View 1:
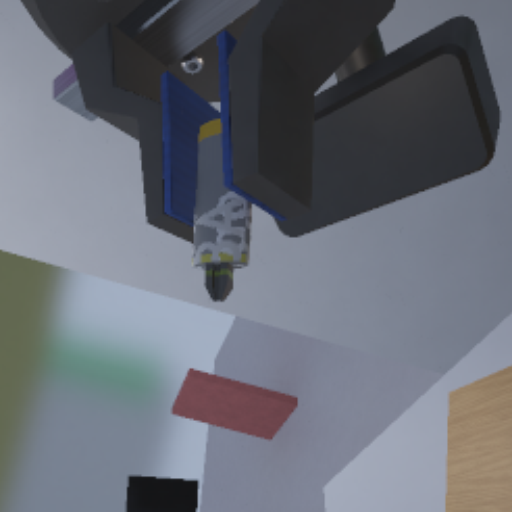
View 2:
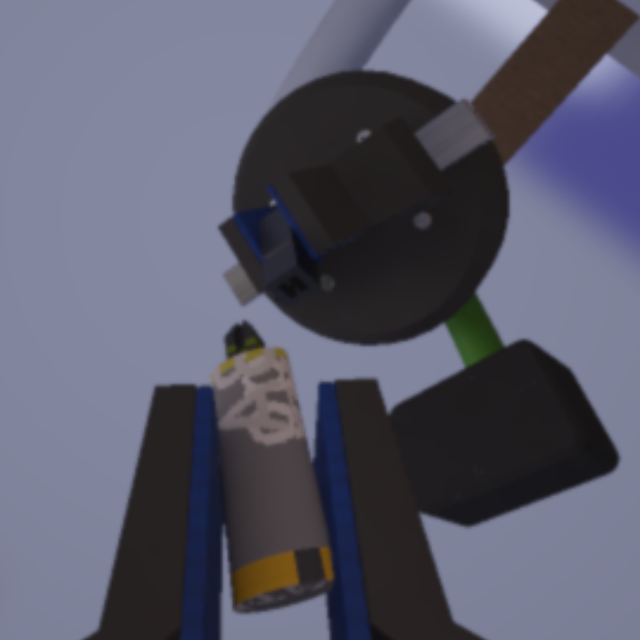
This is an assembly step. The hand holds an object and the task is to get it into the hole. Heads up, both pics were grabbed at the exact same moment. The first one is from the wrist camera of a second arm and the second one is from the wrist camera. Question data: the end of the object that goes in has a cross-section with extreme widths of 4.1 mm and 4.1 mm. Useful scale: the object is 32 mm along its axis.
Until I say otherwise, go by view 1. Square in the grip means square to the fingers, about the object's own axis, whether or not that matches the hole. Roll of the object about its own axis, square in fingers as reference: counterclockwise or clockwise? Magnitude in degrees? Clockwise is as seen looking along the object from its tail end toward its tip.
Unclear from this view: probably between 6° counterclockwise and 39° counterclockwise. A closer look or another angle would help.

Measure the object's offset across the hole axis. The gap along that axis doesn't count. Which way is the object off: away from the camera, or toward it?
away

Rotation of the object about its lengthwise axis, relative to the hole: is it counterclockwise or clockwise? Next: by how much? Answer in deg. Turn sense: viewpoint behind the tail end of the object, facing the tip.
Can't tell exactly from this view: somewhere between 44° clockwise and 11° clockwise. I'd look again from closer, or from another side.

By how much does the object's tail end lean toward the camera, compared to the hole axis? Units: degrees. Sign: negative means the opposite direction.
8

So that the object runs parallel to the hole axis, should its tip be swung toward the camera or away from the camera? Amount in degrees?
Toward, 8°
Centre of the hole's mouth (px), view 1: (165,477)
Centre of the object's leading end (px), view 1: (217,300)
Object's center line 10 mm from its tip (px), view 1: (221,245)
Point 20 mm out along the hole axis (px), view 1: (175,324)
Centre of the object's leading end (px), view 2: (242,325)
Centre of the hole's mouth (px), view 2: (293,287)
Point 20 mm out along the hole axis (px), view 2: (305,364)
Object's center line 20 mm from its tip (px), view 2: (265,471)
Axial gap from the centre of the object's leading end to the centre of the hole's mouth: 32.1 mm
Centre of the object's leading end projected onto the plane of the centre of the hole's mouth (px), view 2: (235,195)
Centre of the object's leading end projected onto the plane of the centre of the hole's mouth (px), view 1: (208,480)
